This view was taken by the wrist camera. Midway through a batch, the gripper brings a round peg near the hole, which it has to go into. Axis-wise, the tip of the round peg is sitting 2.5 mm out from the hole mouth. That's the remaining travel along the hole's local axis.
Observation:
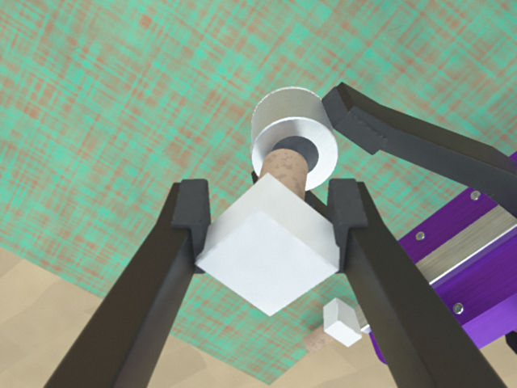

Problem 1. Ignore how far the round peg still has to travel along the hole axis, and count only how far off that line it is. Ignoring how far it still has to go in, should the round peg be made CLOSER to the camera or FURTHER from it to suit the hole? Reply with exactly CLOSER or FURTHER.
CLOSER

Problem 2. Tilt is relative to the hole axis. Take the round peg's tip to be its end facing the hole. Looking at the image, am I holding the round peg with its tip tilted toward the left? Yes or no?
No

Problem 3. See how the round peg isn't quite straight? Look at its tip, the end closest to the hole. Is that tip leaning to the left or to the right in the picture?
Right
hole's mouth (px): (294, 157)
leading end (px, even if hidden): (285, 167)
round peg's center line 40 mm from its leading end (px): (268, 247)
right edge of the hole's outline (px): (319, 154)
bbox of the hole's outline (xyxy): [270, 135, 318, 177]
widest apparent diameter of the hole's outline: 49 px
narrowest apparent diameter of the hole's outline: 41 px
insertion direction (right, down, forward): [0.01, -0.59, 0.81]
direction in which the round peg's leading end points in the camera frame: [0.16, -0.58, 0.80]
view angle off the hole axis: 32°
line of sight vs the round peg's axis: 33°
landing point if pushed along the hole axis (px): (284, 163)
